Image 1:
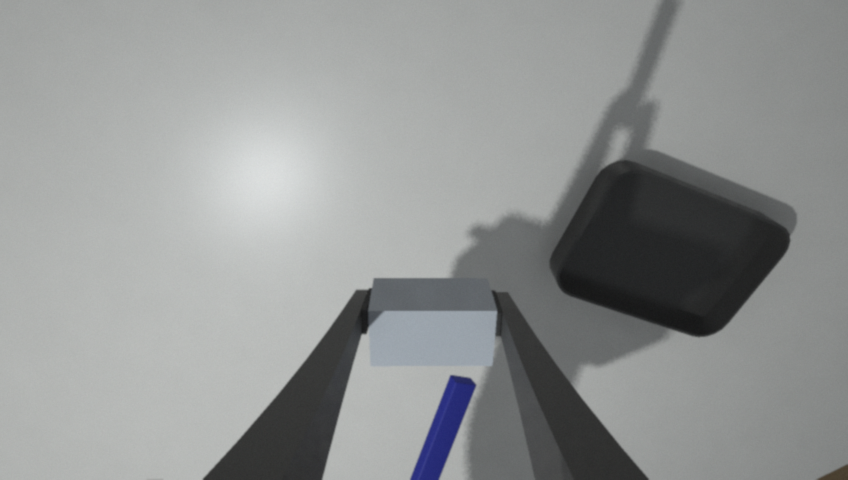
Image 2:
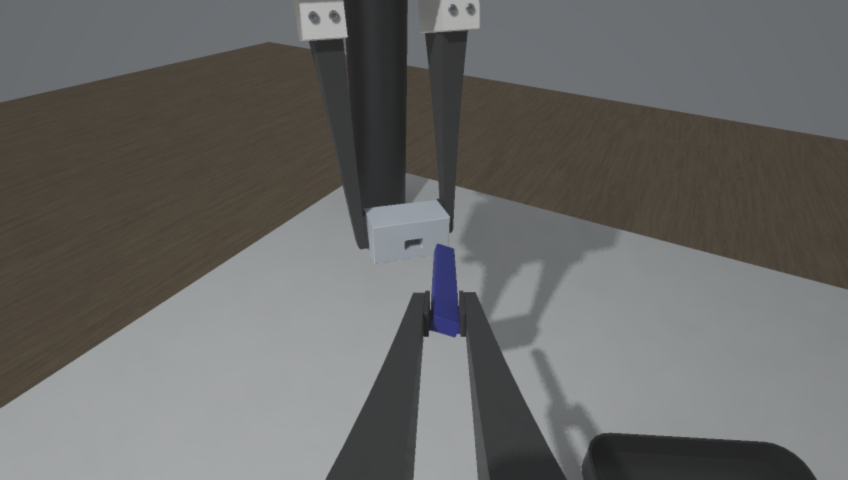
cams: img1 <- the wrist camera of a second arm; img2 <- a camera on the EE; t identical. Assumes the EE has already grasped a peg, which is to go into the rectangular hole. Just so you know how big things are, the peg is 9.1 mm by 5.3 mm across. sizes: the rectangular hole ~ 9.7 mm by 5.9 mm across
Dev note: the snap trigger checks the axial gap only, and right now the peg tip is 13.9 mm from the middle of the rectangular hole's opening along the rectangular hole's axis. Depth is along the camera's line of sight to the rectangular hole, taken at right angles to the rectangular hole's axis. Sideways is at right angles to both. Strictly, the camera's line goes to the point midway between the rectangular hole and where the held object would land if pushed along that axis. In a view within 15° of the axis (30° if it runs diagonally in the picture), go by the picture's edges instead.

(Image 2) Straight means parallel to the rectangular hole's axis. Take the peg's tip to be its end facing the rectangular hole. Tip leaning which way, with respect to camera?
Away from the camera.
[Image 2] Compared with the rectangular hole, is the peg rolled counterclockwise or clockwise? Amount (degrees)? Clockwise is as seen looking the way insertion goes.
Clockwise, 19°
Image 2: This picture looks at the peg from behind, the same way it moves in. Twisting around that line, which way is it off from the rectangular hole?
Clockwise.
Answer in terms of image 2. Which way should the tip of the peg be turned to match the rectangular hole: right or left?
Left
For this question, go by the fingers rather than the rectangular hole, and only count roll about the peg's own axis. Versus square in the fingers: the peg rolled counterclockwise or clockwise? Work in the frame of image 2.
Clockwise
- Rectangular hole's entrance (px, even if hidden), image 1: (433, 343)
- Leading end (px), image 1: (463, 379)
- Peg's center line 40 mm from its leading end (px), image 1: (425, 476)
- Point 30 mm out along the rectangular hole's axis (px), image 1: (431, 409)
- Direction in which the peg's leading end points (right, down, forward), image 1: [0.34, -0.93, -0.13]
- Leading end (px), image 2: (444, 250)
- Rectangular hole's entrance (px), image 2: (414, 244)
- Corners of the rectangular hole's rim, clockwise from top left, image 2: (404, 240), (423, 237), (423, 248), (404, 250)
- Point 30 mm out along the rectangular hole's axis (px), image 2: (432, 276)
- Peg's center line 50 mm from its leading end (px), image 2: (444, 289)
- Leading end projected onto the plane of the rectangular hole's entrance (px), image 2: (434, 236)
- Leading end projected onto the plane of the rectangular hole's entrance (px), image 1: (465, 347)
